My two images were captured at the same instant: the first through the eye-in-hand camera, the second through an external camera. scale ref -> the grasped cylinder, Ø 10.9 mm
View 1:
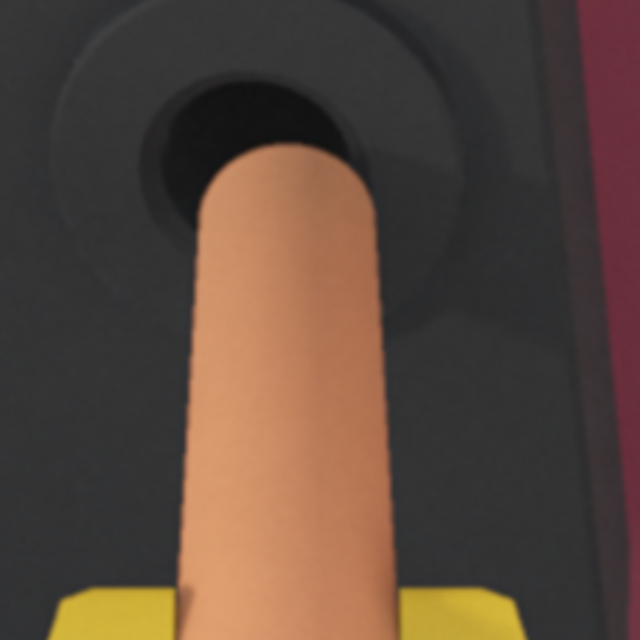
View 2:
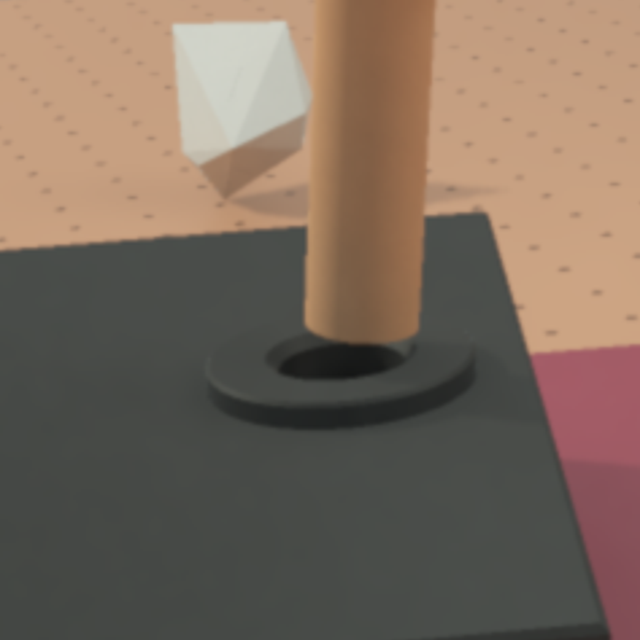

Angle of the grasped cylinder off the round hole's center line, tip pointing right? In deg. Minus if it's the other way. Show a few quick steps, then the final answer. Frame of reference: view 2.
Tip at [362, 323]
20 mm back along its center line: [370, 120]
If it were straight, that would be at [343, 120]
The difference has a component of 27.0 px right
At about 10.81 px/mm, that's 27.0 / 10.81 = 2.5 mm
Its tail end leans asin(2.5 / 20) = 7° that way, so its tip points left
=> -7
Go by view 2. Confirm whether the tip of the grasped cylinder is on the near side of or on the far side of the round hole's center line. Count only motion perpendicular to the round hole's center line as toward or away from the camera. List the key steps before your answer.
View 2: tip at [362, 323], round hole at [340, 353]
View 1: tip at [287, 224], round hole at [254, 179]
Let g be the gap along the axis, d the offset away from view 2's camera, and s the offset to the right in view 2
s ≈ 2.3 mm
In view 2 it looks 2.7 mm out along the axis: 0.94 g + 0.34 d = 2.7
In view 1 it looks 2.1 mm out along the axis: 0.5 g - 0.79 d - 0.36 s = 2.1
Solving: g = 3.4 mm, d = -1.5 mm
=> Near side
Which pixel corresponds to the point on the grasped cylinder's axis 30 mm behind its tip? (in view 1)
[287, 504]
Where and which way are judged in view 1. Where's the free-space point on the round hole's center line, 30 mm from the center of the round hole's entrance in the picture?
[179, 449]
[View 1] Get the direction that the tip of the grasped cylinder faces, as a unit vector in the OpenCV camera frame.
[0.00, -0.65, 0.76]
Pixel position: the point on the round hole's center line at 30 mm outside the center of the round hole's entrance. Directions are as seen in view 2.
[311, 48]
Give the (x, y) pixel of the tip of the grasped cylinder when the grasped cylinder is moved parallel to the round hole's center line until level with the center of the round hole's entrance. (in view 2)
[365, 356]
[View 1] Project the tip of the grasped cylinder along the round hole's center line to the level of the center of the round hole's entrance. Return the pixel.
[293, 198]
